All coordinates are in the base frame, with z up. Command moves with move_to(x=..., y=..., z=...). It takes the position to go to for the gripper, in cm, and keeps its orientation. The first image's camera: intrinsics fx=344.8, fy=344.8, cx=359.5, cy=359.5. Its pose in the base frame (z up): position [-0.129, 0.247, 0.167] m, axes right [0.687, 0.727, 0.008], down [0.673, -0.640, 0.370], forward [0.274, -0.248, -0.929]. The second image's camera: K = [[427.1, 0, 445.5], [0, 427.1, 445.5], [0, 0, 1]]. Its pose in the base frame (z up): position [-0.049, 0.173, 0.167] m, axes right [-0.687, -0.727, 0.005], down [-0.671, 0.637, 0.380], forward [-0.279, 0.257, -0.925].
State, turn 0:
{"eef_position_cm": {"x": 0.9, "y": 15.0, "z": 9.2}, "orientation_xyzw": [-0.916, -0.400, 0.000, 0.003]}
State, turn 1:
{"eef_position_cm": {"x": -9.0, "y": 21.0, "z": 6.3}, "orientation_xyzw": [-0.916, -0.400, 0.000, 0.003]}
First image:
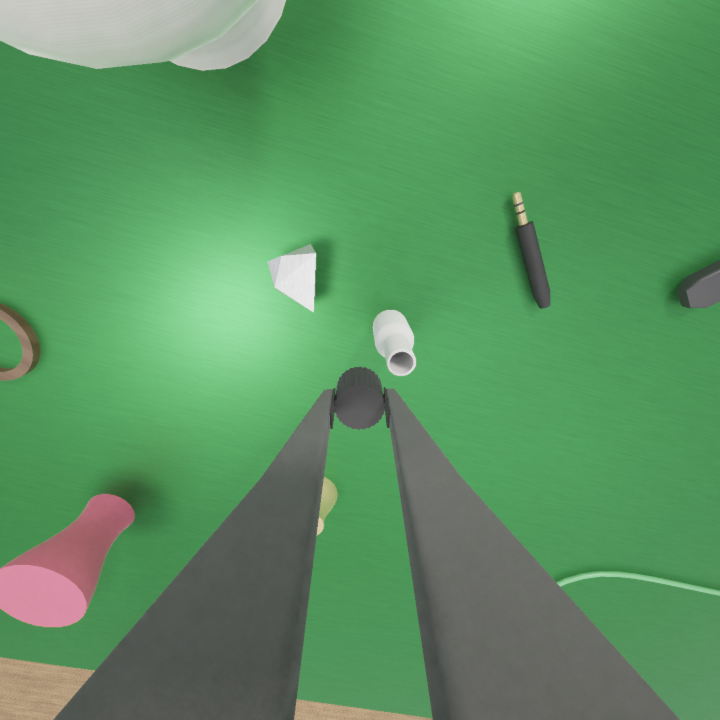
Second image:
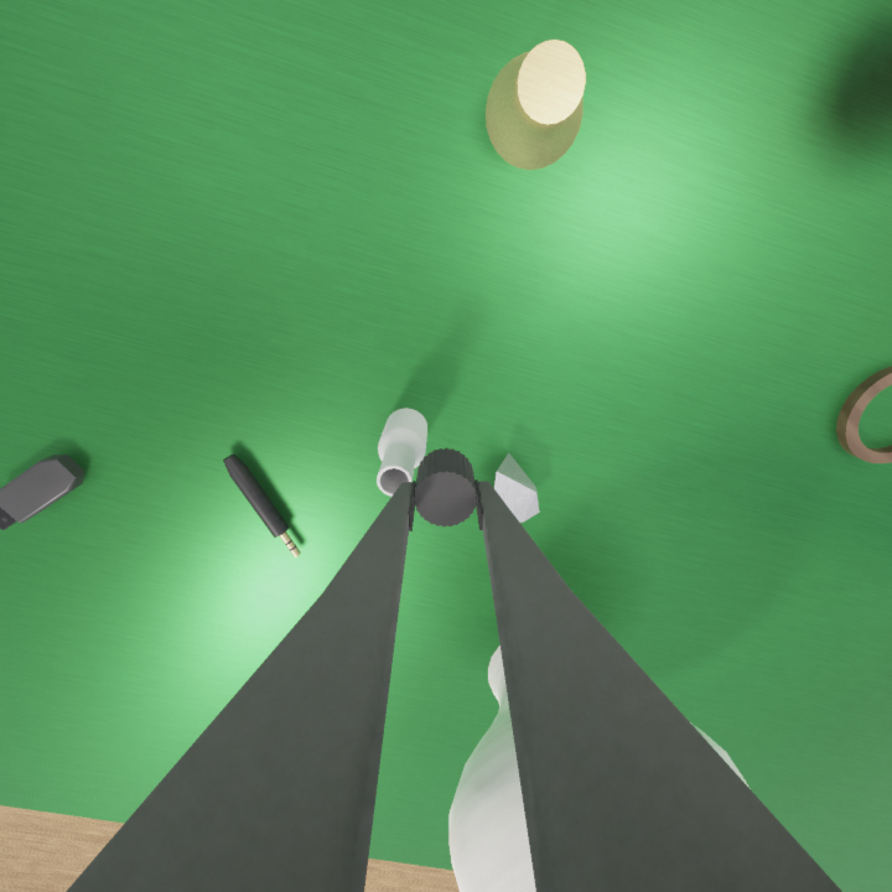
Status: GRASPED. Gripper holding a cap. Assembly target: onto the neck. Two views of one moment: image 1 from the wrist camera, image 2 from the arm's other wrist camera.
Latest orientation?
[-0.916, -0.400, 0.000, 0.003]

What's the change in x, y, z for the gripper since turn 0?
{"x": -9.9, "y": 6.0, "z": -2.9}

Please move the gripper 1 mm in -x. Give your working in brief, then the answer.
Now at {"x": -9.0, "y": 21.0, "z": 6.3}
Move by {"x": -0.1, "y": 0.0, "z": 0.0}
x: -9.0 - 0.1 = -9.1
y: 21.0 + 0.0 = 21.0
z: 6.3 + 0.0 = 6.3
=> move_to(x=-9.1, y=21.0, z=6.3)

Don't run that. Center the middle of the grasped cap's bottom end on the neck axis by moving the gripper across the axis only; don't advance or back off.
move_to(x=-8.4, y=22.6, z=6.3)
